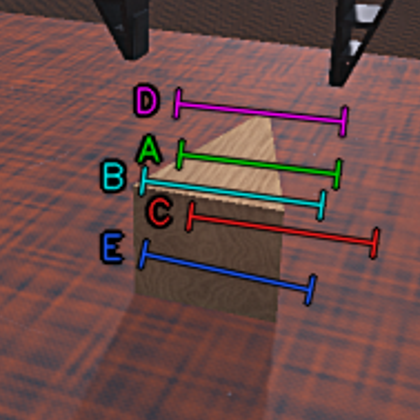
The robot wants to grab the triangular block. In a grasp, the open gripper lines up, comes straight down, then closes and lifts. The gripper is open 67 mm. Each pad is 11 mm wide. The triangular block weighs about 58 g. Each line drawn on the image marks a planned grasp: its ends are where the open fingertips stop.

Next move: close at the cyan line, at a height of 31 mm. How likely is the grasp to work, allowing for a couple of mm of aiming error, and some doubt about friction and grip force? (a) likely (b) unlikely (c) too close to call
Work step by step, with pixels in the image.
Open fingertips: [143, 180] and [321, 205]
Way in: clear.
The fingers overlap it by 12 mm from their tips.
Width at the pads: 36 mm
Once gripped, the pads press on it about 15° from head-on.
Weight: about 58 g
Center of mass: [228, 216], 1 mm horizontally from the middle of where it's gripped
The pads can hold that.
Answer: a
